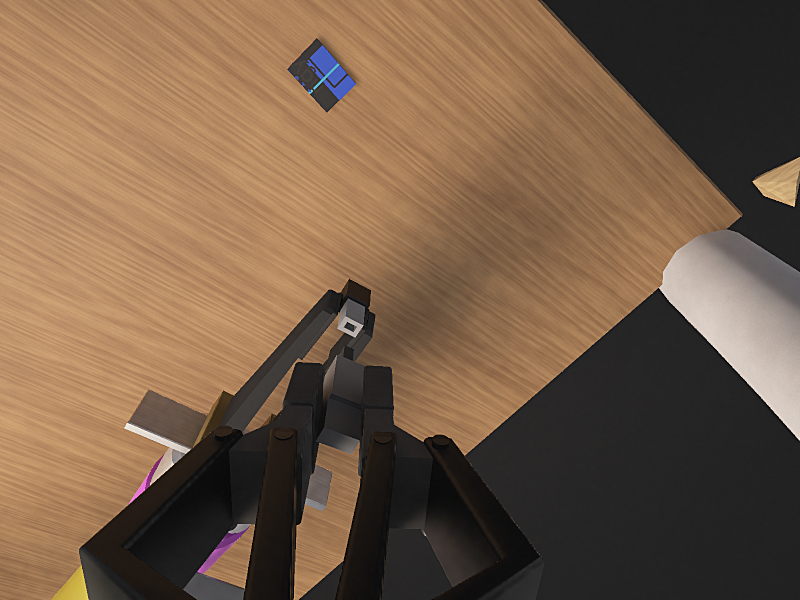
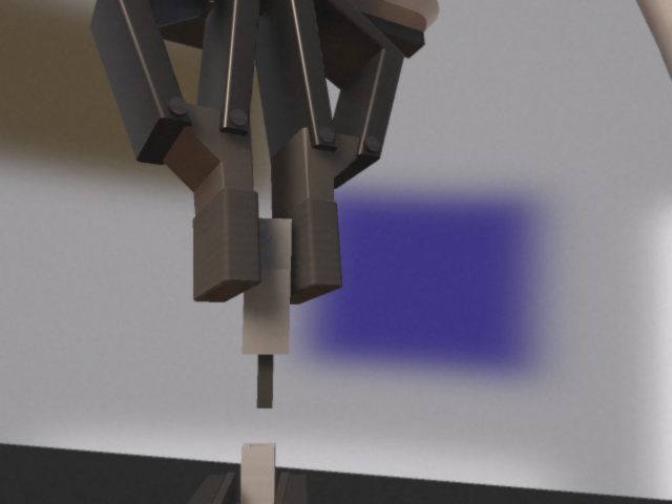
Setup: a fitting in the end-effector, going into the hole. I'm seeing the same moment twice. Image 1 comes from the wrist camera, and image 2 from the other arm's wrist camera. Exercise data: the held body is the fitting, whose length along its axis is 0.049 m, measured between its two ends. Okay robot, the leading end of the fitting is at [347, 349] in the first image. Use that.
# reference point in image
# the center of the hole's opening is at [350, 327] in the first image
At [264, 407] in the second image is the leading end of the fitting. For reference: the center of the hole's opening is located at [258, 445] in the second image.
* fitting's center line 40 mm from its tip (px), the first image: [340, 420]
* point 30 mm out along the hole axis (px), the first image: [344, 372]
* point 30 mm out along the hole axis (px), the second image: [260, 329]
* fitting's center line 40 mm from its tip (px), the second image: [267, 253]
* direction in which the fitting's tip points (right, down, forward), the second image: [0.00, 0.99, -0.13]
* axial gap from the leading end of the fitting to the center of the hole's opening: 10.0 mm
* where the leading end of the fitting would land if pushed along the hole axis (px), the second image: [264, 448]
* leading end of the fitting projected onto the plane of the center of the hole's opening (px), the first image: [349, 335]
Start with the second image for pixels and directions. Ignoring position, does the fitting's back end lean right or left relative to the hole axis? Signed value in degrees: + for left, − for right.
-0.7
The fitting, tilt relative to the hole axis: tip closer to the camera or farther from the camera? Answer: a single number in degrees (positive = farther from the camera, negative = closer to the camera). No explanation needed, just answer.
0.0
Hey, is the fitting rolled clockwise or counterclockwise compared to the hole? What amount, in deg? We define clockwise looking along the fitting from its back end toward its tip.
Can't tell exactly from this view: somewhere between 17.0° clockwise and 11.0° counterclockwise. I'd look again from closer, or from another side.
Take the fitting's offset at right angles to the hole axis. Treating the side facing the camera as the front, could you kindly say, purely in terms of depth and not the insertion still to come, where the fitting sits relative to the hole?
In front of it
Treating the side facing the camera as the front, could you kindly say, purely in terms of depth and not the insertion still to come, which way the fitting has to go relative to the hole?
Toward the back
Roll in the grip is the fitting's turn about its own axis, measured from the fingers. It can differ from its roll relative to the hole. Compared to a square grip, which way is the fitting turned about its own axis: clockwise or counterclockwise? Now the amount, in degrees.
Unclear from this view: probably between 42.0° clockwise and 15.0° clockwise. A closer look or another angle would help.
